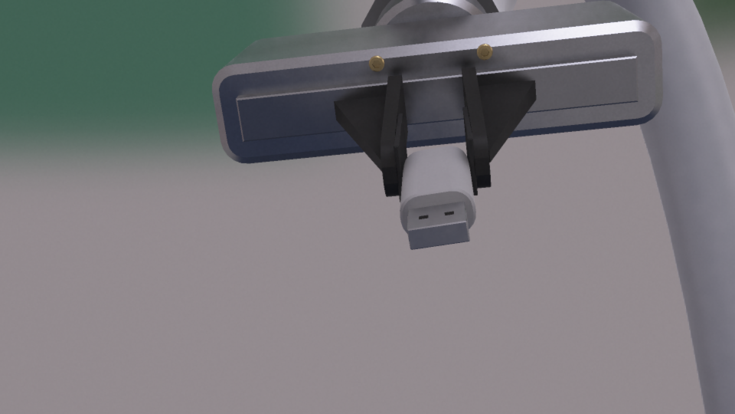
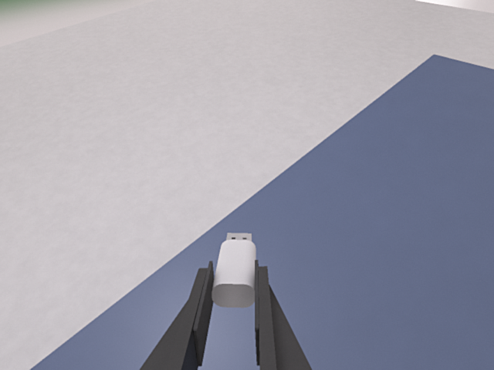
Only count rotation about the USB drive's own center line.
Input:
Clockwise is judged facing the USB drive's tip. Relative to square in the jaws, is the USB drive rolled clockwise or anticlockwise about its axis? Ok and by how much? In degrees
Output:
Anticlockwise, 4°
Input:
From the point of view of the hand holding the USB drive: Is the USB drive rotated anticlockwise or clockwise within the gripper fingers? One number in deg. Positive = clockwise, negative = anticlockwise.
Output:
+4
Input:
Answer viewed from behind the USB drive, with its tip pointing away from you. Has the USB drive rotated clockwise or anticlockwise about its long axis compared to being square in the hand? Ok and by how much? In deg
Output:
Clockwise, 4°
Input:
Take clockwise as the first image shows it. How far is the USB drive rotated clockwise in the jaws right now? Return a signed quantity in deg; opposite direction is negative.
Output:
-4
